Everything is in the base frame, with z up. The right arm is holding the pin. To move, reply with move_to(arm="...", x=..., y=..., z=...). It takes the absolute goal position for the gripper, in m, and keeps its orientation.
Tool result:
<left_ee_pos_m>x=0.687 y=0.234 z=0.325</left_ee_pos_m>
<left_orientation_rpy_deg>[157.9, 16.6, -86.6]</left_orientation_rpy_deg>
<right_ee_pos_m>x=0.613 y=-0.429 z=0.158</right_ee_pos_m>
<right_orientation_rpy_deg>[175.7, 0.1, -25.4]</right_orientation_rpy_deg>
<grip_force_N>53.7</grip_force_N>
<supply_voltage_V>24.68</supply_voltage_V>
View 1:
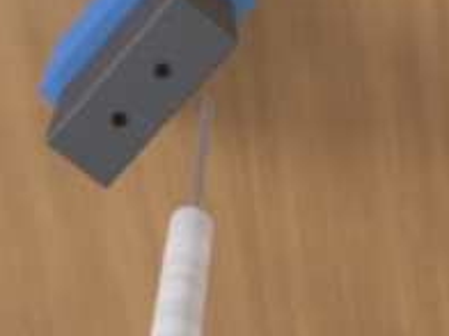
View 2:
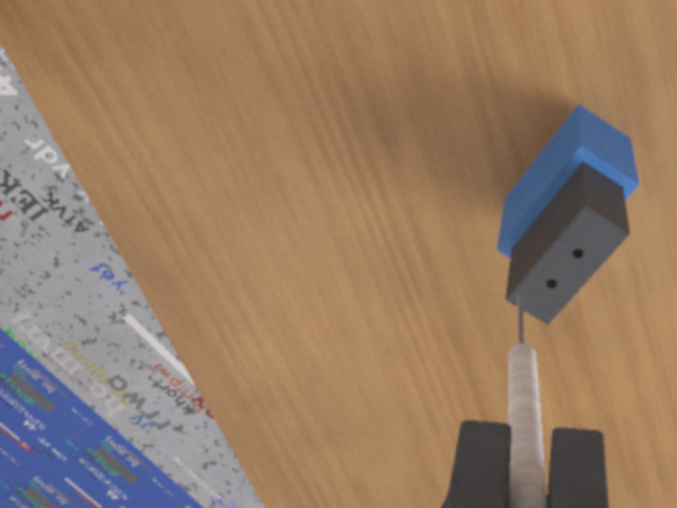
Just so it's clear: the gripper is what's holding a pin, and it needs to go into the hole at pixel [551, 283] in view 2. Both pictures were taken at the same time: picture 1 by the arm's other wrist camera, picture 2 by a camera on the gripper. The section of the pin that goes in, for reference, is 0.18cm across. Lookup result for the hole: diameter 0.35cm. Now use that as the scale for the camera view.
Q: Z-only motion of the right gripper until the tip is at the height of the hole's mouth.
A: move_to(arm="right", x=0.613, y=-0.429, z=0.151)
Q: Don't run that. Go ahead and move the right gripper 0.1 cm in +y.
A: move_to(arm="right", x=0.613, y=-0.428, z=0.158)
